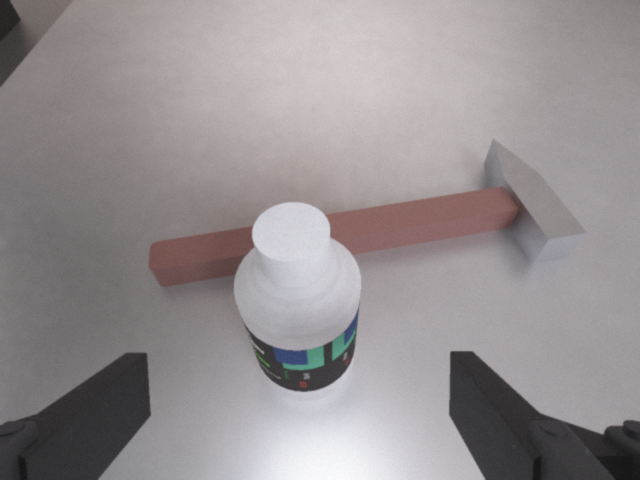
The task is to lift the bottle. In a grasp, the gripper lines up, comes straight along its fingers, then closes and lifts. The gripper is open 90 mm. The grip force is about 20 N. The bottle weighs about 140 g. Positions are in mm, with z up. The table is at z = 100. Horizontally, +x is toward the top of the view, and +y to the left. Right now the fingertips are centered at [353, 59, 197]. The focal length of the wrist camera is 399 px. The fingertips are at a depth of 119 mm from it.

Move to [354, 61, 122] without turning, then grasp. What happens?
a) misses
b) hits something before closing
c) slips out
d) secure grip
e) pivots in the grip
a

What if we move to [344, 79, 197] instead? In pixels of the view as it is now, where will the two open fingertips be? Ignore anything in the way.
[74, 414] and [386, 414]

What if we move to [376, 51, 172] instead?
[211, 345] and [445, 343]

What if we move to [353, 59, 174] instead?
[172, 407] and [434, 407]

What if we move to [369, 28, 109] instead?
[284, 412] and [467, 411]

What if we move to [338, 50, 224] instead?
[130, 406] and [534, 405]

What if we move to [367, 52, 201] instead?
[179, 332] and [466, 330]

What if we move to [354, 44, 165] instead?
[222, 410] and [471, 410]
